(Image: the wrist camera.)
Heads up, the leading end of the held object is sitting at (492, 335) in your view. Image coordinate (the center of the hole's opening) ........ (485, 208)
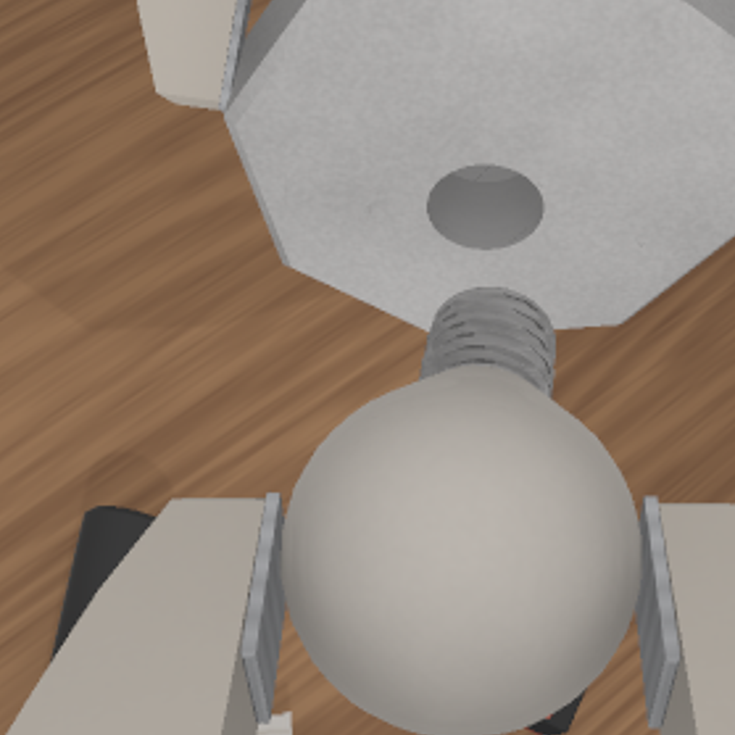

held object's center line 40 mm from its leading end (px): (441, 689)
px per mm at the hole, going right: 8.9
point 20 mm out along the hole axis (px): (483, 342)
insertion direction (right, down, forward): [0.05, -0.84, 0.54]
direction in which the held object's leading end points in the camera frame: [0.13, -0.71, 0.69]
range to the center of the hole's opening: 13.2 cm
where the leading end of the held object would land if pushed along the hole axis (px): (493, 154)
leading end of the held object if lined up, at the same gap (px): (483, 388)
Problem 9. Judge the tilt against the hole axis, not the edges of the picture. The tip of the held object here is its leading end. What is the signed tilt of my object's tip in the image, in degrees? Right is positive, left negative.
5°
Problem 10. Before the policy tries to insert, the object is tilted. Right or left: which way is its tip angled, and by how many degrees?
Right, 5 degrees
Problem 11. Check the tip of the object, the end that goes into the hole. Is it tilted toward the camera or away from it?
Away from it
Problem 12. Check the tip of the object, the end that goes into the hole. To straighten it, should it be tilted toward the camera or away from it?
Toward the camera
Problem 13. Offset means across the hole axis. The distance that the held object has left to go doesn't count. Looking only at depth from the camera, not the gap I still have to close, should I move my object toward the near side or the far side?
Toward the far side.
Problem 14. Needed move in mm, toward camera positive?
-8.0 mm
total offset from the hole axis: 8.1 mm
